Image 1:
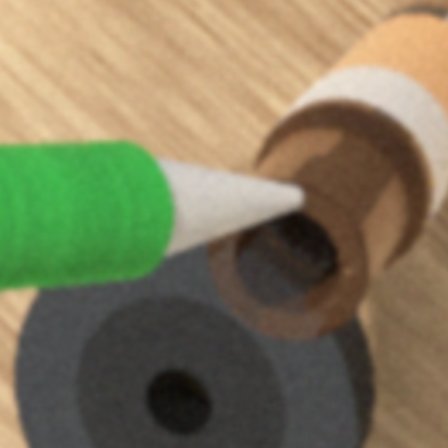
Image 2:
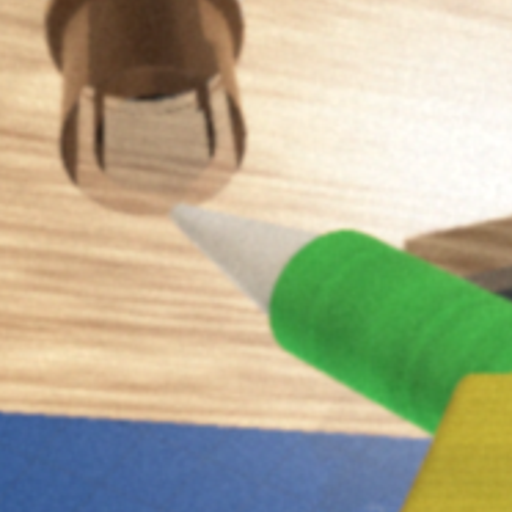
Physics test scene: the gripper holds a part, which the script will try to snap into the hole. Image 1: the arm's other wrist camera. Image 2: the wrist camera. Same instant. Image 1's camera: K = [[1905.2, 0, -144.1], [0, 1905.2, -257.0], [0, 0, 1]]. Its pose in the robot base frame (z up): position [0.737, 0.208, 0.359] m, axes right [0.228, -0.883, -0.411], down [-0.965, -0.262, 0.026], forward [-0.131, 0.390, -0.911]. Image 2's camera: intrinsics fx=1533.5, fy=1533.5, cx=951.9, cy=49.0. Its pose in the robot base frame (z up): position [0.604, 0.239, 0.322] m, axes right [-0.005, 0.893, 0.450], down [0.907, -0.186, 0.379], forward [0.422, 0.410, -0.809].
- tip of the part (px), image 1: [294, 197]
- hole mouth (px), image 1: [286, 261]
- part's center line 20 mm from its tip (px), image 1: [151, 206]
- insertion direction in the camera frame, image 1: [0.41, -0.03, 0.91]
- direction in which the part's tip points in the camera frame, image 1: [0.78, 0.10, 0.61]
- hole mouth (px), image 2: [155, 144]
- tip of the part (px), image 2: [178, 213]
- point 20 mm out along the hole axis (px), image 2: [163, 246]
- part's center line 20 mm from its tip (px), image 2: [306, 281]
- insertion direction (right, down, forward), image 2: [-0.45, -0.38, 0.81]
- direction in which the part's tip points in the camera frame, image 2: [-0.82, -0.24, 0.51]
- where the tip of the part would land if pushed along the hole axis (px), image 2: [178, 205]
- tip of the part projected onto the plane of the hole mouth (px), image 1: [298, 192]
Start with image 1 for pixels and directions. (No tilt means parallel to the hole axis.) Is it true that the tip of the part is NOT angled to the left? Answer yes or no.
yes
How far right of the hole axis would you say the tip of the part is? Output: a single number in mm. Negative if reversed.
+1.1
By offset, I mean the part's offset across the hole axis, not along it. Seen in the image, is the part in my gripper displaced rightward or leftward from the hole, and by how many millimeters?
Rightward, 1.1 mm
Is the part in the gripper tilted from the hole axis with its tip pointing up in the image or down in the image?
down
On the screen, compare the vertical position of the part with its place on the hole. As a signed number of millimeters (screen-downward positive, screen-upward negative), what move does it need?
+6.8 mm
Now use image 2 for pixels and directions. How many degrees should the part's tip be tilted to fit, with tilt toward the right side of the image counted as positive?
28°
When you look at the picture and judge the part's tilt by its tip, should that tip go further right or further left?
The tip should go further right.
